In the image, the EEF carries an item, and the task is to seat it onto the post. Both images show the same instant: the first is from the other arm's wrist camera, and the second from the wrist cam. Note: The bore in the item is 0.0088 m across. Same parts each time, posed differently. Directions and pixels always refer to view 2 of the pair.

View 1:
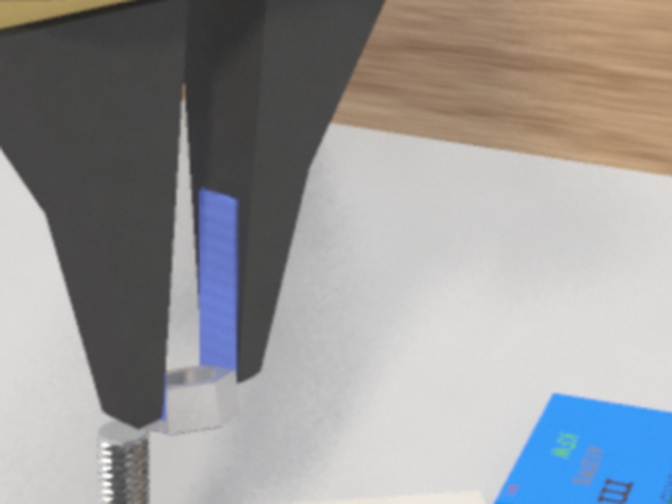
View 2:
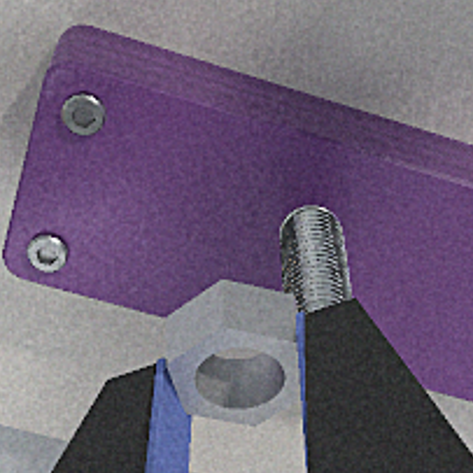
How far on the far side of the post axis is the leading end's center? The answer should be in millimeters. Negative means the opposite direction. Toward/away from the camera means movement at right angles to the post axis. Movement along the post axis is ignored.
-6
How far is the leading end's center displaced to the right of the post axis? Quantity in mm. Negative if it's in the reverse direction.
-9
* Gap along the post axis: 2 mm

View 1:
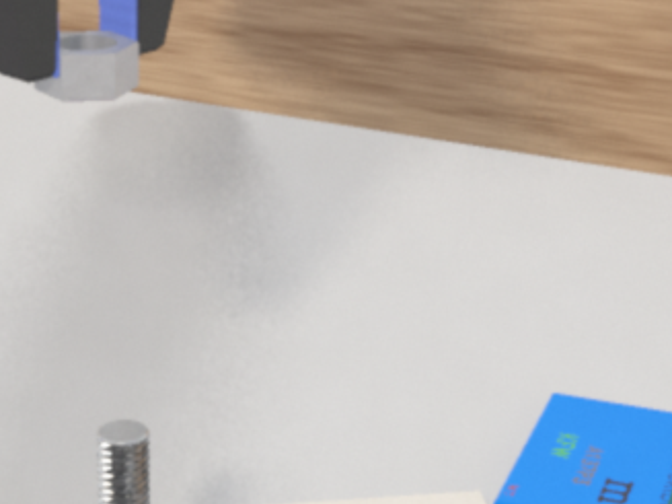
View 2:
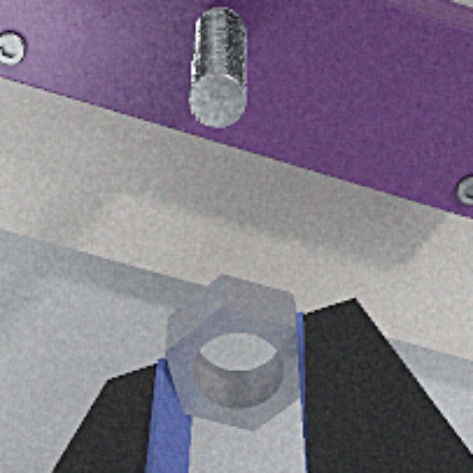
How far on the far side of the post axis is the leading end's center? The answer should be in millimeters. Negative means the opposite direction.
5
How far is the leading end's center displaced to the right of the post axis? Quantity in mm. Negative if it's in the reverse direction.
3
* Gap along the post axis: 52 mm
